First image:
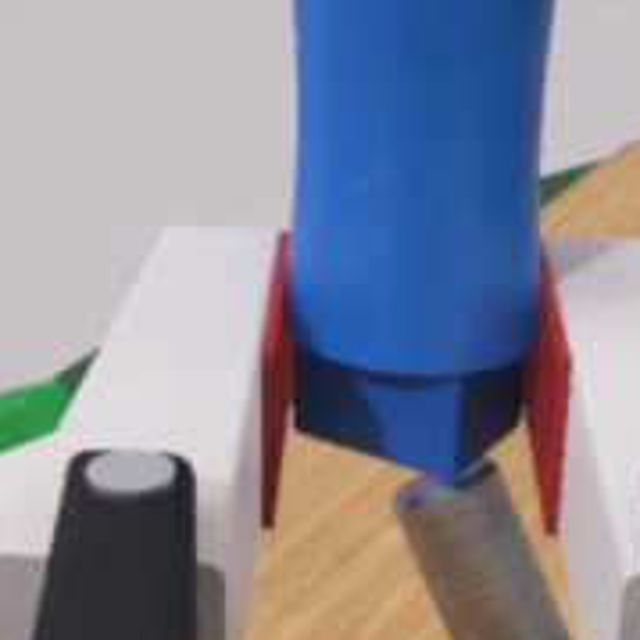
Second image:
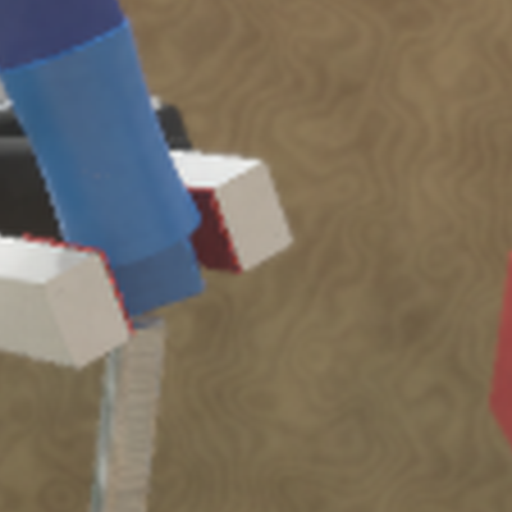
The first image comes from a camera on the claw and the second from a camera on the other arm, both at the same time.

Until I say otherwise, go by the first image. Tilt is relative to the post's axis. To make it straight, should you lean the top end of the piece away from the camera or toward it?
away
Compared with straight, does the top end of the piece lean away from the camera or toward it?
toward
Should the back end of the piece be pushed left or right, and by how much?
Left, 23.1°
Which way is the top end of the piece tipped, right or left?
It's tipped right.
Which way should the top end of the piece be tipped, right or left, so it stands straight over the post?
It should be tipped left.
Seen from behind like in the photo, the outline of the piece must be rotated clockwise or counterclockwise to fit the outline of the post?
counterclockwise
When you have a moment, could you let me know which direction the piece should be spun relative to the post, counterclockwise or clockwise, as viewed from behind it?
Counterclockwise
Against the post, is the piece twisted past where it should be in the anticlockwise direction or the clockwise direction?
clockwise
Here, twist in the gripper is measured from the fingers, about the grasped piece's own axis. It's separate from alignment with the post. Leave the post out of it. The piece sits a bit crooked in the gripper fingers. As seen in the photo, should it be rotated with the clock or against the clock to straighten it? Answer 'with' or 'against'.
against
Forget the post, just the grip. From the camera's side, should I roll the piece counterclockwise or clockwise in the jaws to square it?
counterclockwise
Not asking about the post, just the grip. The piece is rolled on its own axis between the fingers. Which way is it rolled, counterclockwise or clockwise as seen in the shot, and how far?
Clockwise, 31.4°
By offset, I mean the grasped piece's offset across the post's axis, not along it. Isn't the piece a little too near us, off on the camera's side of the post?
No
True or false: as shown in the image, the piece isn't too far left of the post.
False
